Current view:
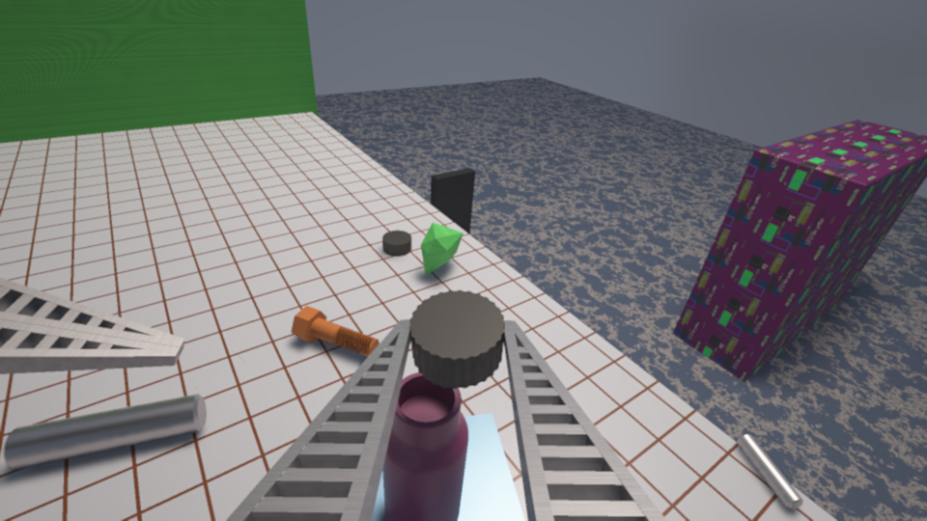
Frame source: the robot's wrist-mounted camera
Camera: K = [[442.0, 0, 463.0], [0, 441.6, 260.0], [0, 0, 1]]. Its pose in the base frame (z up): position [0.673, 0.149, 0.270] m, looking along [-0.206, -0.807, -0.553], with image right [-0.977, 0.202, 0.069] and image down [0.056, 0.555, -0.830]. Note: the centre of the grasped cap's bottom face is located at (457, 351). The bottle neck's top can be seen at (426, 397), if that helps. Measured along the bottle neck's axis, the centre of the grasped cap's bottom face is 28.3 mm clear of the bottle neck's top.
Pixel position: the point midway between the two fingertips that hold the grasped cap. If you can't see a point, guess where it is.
(457, 325)
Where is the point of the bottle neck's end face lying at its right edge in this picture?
(460, 398)
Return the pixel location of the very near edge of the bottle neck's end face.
(423, 426)
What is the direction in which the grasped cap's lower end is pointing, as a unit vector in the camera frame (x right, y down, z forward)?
[0.00, 0.79, 0.61]
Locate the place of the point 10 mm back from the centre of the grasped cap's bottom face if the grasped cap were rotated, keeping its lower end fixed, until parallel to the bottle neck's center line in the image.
(459, 330)
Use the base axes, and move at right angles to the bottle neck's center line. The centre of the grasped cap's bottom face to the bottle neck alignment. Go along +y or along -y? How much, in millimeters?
4 mm -y
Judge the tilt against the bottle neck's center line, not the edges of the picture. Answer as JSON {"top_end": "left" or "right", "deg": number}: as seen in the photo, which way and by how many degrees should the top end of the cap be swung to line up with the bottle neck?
{"top_end": "right", "deg": 4}
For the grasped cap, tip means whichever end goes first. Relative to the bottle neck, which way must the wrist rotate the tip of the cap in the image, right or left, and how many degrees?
Left, 4 degrees
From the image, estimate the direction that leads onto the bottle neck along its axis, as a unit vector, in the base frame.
[0.00, 0.00, -1.00]
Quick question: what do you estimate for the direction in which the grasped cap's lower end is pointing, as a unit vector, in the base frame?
[-0.08, -0.05, -1.00]
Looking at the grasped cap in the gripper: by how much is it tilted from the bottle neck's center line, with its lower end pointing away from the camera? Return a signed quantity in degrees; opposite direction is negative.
4
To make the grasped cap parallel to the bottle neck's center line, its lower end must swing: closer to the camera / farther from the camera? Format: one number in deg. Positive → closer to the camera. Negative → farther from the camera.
4
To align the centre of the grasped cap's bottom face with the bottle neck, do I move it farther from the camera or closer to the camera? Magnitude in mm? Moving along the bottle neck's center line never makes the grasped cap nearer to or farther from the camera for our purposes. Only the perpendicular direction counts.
2 mm farther
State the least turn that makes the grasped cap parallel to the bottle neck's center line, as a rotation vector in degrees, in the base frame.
[3, -5, 0]
